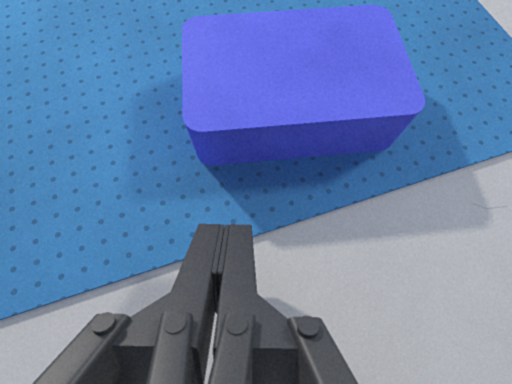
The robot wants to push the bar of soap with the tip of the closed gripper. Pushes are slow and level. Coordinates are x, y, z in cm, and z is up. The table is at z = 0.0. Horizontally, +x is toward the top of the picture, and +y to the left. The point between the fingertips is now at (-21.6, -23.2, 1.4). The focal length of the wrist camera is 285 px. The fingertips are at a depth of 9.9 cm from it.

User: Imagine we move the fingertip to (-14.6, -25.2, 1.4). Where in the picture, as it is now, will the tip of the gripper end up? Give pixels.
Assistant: (277, 84)

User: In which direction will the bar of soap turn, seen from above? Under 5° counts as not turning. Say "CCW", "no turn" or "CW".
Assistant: CW
